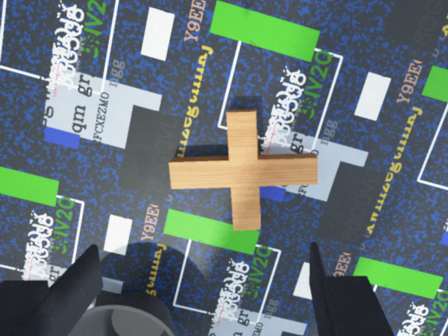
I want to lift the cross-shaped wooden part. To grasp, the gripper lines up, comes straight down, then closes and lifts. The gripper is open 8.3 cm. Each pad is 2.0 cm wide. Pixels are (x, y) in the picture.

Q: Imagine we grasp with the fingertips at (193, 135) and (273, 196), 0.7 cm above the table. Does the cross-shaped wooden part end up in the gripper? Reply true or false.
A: true
